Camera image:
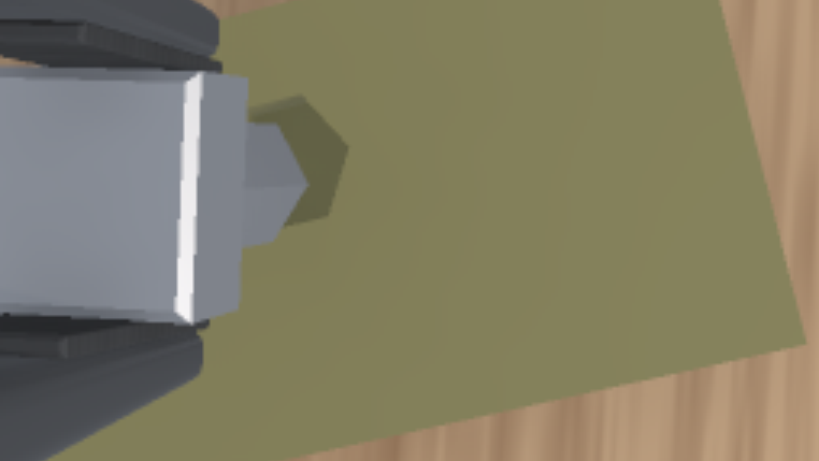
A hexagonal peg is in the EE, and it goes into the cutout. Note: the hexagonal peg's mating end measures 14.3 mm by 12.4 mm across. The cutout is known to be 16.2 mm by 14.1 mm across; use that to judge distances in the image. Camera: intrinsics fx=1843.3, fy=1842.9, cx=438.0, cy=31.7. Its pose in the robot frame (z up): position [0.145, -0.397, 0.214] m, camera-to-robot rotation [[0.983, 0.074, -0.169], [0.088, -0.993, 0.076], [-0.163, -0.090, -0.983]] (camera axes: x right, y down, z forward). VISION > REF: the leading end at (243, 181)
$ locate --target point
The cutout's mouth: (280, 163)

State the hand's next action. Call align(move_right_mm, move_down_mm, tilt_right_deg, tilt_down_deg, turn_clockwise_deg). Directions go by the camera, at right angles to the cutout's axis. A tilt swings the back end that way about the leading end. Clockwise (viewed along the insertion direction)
align(1.3, -2.1, 1, -2, -15)

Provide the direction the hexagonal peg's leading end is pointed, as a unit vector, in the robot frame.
[0.01, 0.03, -1.00]

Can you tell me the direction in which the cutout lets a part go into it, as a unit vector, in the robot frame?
[0.00, 0.00, -1.00]

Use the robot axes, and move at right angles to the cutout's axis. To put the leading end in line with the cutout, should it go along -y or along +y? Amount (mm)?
+y, 2.2 mm

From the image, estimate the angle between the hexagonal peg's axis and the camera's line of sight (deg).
15.9°

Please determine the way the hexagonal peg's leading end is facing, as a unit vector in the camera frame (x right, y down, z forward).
[0.17, 0.06, 0.98]

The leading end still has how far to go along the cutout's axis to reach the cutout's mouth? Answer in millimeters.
Hard to tell from nearly end-on: roughly 8 to 30 mm. A side view would help.

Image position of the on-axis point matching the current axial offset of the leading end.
(255, 161)

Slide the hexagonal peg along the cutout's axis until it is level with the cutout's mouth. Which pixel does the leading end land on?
(269, 182)

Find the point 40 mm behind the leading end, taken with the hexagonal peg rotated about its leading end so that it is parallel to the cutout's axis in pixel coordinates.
(118, 177)
